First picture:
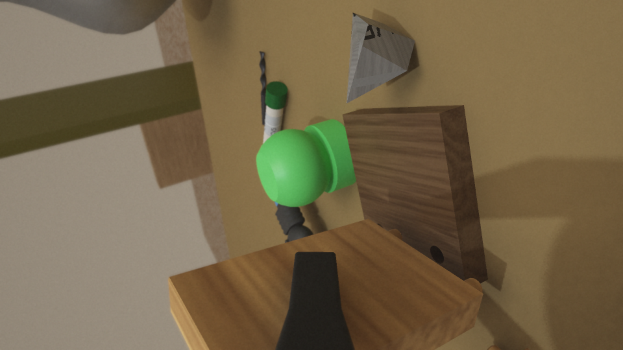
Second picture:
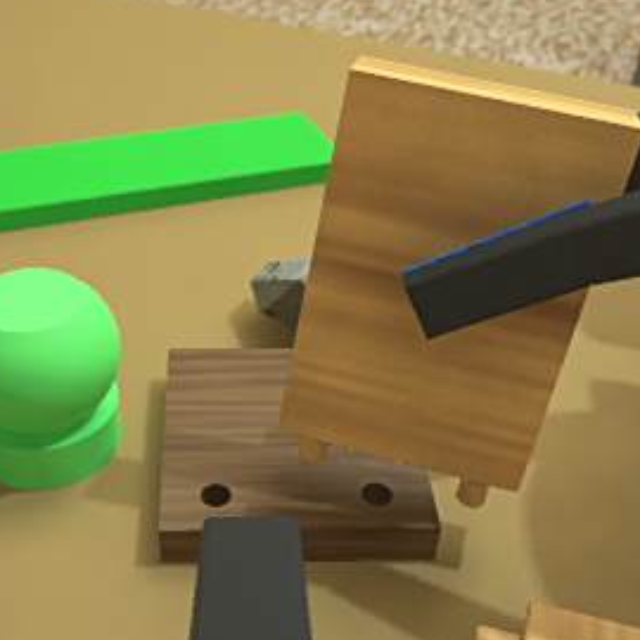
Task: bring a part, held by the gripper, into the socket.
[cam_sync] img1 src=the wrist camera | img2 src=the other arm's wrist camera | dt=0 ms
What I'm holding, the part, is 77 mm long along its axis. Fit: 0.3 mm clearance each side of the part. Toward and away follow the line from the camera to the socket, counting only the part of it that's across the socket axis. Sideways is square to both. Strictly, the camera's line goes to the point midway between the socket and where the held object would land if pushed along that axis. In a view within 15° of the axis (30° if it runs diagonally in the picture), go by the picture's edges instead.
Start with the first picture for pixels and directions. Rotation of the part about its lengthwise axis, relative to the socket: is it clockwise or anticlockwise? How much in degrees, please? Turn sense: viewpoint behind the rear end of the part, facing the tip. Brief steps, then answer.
Across its tip, its midline runs from [392, 232] to [483, 291]
Matched to the socket, that would run from [391, 245] to [485, 276]
So it's rolled about 16° clockwise
Answer: clockwise, 16 degrees
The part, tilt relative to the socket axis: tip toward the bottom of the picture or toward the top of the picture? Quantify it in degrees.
down, 4 degrees
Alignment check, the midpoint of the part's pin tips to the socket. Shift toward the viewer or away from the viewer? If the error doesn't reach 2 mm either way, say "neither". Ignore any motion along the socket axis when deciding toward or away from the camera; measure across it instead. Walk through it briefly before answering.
The first picture: tip at [432, 259], socket at [406, 241]
The second picture: tip at [388, 480], socket at [296, 494]
Let g be the gap along the axis, d the offset away from the first picture's camera, and s the offset downward in the first picture
s ≈ 9.1 mm
In the first picture it looks -5.2 mm out along the axis: 0.86 g + 0.51 d - 0.02 s = -5.2
In the second picture it looks 4.3 mm out along the axis: 0.7 g - 0.45 d - 0.56 s = 4.3
Solving: g = 3.4 mm, d = -15.6 mm
Answer: away
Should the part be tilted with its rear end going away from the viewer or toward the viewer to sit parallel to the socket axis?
away
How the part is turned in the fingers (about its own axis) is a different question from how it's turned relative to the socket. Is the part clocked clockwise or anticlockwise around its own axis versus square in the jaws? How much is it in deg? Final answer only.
clockwise, 7 degrees
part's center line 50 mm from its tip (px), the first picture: [302, 311]
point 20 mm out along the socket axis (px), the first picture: [360, 262]
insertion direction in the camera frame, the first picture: [0.87, -0.30, 0.38]
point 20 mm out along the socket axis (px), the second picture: [302, 419]
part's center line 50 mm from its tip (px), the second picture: [452, 246]
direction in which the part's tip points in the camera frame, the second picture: [-0.15, 0.87, 0.47]
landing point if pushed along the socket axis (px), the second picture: [386, 492]
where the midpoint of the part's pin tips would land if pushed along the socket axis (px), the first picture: [440, 255]
